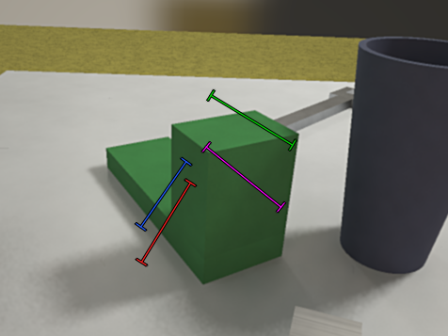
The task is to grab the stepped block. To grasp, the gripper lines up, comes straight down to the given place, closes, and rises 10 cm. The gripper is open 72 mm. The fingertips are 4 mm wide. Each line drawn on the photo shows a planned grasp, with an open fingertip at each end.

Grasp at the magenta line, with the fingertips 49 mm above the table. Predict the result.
It's held firmly, and lifts cleanly.
